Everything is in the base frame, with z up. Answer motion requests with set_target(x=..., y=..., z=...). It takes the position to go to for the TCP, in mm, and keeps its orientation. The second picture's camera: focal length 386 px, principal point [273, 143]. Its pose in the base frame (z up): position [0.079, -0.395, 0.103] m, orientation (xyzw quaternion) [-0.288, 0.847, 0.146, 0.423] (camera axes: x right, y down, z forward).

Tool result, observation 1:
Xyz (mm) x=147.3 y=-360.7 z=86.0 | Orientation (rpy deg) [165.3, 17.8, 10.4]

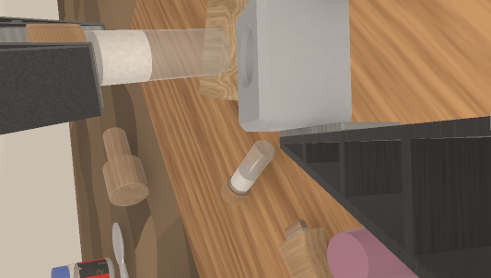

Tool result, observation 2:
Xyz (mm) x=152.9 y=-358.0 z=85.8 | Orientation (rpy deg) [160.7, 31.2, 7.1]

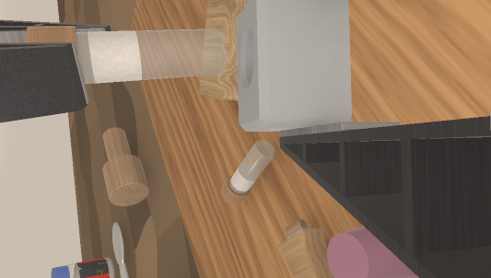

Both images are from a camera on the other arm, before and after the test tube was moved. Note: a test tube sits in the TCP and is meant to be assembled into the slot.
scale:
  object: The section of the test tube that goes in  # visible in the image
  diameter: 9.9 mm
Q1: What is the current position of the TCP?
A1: x=152.9 y=-358.0 z=85.8
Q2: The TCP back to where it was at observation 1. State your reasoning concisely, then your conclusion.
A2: Now at x=152.9 y=-358.0 z=85.8
Move by x=-5.6 y=-2.7 z=0.2
x: 152.9 - 5.6 = 147.3
y: -358.0 - 2.7 = -360.7
z: 85.8 + 0.2 = 86.0
So: set_target(x=147.3, y=-360.7, z=86.0)
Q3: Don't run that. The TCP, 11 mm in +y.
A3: set_target(x=152.9, y=-347.0, z=85.8)
